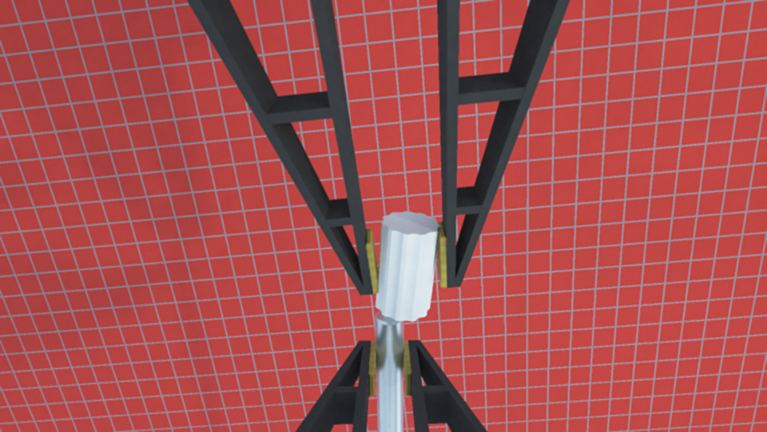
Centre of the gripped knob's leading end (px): x=402, y=304
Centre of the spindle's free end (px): x=389, y=315
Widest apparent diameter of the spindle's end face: 25 px
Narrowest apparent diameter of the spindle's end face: 13 px
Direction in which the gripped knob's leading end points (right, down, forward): [-0.07, 0.92, 0.39]
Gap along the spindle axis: 3.1 mm
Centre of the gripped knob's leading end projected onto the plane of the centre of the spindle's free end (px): x=402, y=315
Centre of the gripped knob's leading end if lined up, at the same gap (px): x=389, y=304
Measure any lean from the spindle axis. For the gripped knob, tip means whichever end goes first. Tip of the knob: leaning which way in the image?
Left
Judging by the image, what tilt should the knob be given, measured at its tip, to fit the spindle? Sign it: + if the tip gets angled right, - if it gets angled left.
5°
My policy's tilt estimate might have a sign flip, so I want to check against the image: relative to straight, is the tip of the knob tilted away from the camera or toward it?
The tip is tilted away from the camera.
